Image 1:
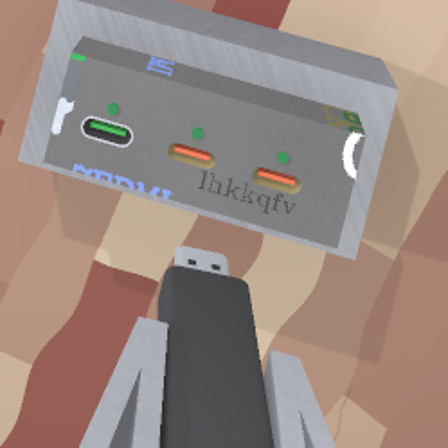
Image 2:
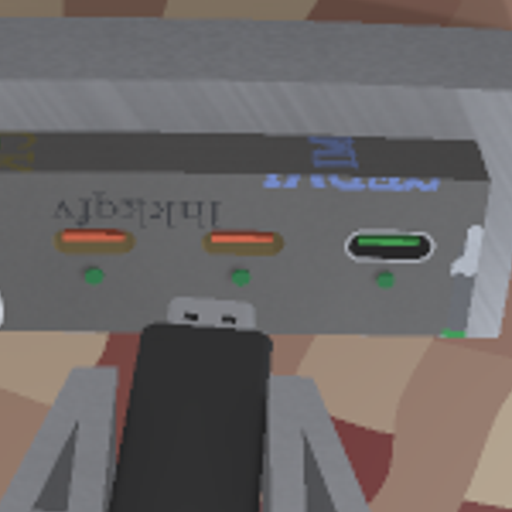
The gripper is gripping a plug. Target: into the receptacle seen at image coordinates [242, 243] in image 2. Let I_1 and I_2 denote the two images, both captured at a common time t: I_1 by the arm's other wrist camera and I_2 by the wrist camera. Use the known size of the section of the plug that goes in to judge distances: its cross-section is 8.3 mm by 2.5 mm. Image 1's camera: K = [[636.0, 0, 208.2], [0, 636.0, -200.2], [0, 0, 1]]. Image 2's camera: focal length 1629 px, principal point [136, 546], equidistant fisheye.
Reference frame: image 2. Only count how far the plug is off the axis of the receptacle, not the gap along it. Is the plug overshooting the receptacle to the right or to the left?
left

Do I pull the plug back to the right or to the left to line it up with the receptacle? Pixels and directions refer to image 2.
right

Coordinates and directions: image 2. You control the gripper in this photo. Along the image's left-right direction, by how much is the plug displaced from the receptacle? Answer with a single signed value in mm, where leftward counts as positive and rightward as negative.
+4 mm

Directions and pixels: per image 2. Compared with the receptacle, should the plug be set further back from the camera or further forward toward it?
Further back

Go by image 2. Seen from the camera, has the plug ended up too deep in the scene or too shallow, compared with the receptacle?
Too shallow

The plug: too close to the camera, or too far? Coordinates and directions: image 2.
Too close

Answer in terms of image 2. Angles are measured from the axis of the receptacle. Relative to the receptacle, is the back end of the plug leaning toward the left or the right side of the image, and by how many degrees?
Toward the left side, 6.7 degrees
